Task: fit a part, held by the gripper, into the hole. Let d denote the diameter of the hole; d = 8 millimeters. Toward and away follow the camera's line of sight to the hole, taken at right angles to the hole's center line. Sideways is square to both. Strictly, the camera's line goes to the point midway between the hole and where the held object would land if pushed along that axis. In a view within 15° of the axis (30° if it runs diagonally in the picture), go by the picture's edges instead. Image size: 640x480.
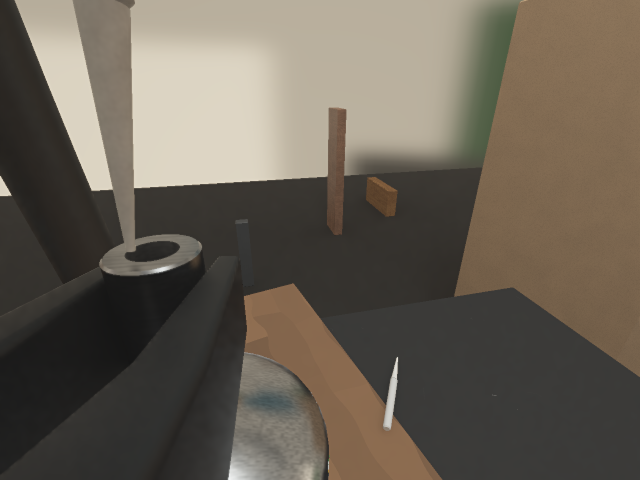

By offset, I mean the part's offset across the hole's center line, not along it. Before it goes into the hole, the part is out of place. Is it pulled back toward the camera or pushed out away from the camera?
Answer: Pulled back
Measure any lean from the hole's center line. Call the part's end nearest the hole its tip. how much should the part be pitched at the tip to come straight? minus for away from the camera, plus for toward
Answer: -5.5°
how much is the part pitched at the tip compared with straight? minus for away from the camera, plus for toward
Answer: +5.5°
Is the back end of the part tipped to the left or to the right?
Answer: right
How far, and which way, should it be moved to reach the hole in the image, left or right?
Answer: 3 mm right
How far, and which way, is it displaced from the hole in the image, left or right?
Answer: 3 mm left
